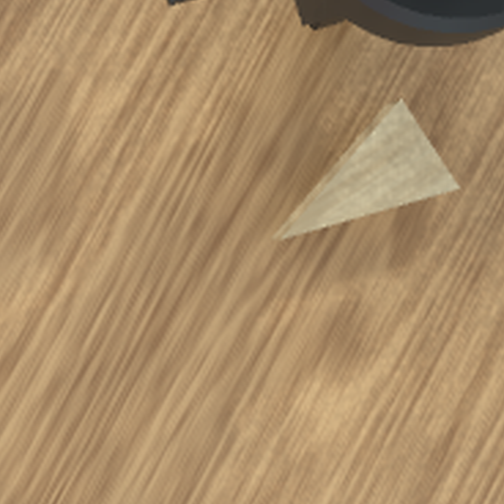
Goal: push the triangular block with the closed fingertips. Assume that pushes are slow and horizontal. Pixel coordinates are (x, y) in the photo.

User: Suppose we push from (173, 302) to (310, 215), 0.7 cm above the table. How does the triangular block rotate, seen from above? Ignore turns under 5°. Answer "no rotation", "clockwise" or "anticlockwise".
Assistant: no rotation

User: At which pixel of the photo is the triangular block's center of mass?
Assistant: (372, 177)

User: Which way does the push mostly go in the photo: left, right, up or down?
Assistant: right
